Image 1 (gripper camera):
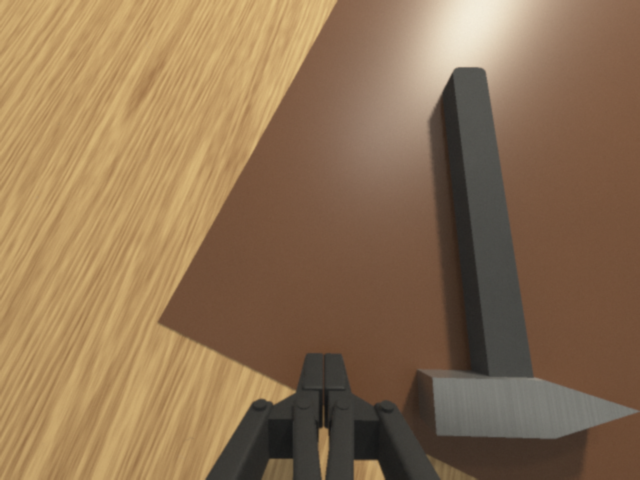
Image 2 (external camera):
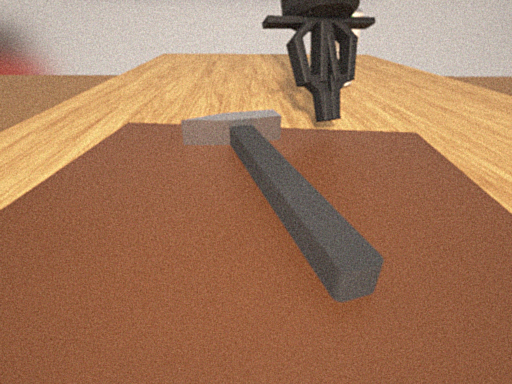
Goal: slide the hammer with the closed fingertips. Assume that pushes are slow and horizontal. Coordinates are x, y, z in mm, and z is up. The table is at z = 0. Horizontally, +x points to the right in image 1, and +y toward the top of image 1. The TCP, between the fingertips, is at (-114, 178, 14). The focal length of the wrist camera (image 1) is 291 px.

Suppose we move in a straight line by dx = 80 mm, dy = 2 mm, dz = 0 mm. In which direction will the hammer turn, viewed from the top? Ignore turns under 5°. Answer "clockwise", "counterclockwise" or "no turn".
no turn
